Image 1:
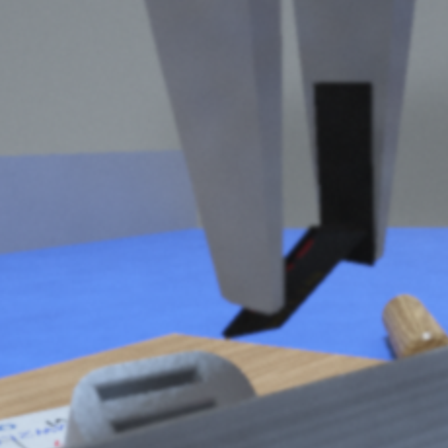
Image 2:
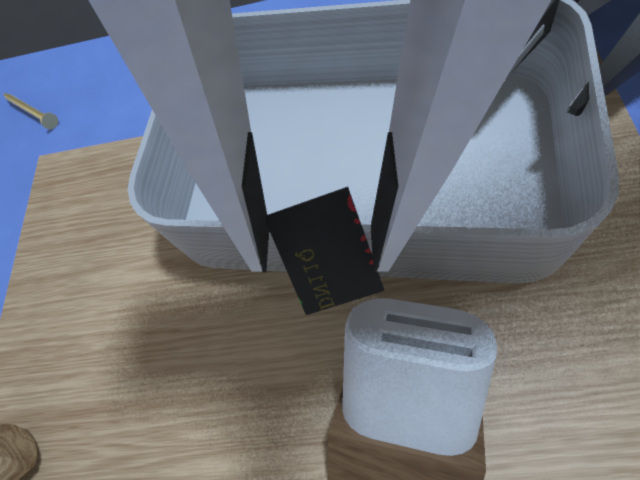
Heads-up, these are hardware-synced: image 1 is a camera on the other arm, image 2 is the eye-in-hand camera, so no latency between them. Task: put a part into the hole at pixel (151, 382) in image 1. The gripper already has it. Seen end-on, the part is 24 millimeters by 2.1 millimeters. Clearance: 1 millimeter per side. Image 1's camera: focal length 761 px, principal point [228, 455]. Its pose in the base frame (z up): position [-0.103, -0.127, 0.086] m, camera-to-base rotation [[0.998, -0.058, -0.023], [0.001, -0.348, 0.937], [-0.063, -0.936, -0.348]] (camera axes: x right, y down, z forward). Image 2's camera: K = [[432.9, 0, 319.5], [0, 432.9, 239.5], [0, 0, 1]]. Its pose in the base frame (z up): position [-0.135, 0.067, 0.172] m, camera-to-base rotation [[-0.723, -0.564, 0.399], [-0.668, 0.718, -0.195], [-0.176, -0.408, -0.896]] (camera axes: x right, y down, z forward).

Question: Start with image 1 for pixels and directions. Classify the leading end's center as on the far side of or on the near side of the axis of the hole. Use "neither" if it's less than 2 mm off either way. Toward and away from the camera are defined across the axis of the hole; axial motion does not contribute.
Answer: far side

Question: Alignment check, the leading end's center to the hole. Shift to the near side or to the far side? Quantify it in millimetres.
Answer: 17.0 mm to the near side

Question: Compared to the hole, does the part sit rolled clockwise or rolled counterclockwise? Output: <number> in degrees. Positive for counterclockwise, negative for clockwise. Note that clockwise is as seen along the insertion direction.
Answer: 16

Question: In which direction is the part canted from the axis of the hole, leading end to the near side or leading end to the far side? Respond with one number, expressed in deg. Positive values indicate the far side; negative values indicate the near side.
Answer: -14

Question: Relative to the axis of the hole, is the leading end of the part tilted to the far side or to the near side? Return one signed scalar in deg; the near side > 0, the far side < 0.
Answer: 14

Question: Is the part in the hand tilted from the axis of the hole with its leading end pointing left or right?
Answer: left

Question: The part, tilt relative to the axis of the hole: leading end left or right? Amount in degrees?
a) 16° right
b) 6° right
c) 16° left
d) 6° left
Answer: c

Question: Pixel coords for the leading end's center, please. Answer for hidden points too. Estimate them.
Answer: [252, 331]

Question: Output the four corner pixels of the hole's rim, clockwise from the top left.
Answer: [95, 386], [197, 366], [204, 379], [102, 400]

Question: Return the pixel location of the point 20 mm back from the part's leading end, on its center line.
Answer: [305, 269]

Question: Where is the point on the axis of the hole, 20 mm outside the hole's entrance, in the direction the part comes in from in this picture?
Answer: [170, 323]

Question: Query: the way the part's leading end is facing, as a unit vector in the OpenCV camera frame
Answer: [-0.57, 0.58, 0.58]

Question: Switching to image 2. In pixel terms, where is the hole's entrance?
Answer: [426, 342]

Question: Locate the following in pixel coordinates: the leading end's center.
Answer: [344, 302]

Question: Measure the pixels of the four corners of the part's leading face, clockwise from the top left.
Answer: [306, 312], [383, 287], [384, 291], [306, 315]

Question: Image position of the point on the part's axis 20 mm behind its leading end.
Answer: [321, 241]

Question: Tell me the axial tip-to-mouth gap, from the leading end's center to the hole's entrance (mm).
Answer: 10.7

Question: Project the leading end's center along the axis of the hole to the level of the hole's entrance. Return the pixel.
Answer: [343, 331]

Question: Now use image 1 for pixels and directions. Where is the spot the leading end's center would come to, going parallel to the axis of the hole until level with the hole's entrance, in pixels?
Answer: [238, 360]

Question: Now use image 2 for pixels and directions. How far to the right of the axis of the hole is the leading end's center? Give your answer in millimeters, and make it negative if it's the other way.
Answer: -24.3

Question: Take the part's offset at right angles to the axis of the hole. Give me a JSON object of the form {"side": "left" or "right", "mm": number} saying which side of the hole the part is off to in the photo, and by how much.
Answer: {"side": "left", "mm": 24.3}

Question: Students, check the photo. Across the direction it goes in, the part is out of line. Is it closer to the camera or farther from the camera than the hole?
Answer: Farther

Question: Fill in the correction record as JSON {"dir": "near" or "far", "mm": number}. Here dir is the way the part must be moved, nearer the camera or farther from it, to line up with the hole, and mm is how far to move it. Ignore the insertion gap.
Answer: {"dir": "near", "mm": 0.9}
